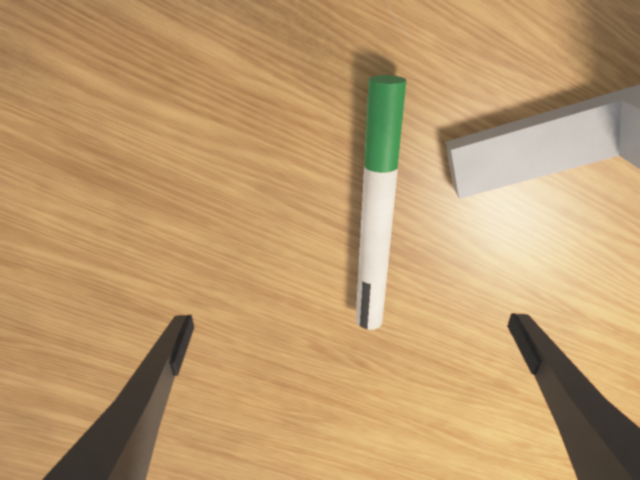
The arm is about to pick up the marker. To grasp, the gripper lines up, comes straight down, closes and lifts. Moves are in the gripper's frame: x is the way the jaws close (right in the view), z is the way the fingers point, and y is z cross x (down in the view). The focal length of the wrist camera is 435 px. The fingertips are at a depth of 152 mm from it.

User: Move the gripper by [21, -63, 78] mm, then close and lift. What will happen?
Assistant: It slips out of the fingers as they lift.

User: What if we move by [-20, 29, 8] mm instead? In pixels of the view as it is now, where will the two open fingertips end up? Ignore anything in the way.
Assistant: [161, 359] and [435, 358]

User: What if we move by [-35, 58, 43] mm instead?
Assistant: [164, 345] and [381, 344]
